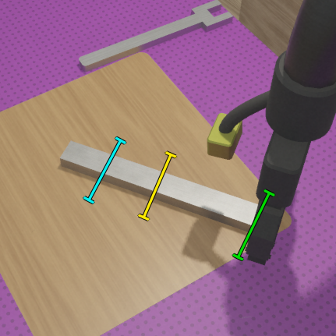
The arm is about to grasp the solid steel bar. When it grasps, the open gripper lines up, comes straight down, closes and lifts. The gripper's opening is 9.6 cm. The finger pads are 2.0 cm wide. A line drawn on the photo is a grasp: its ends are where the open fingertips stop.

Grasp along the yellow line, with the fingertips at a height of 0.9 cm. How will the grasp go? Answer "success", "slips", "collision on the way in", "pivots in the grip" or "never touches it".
success
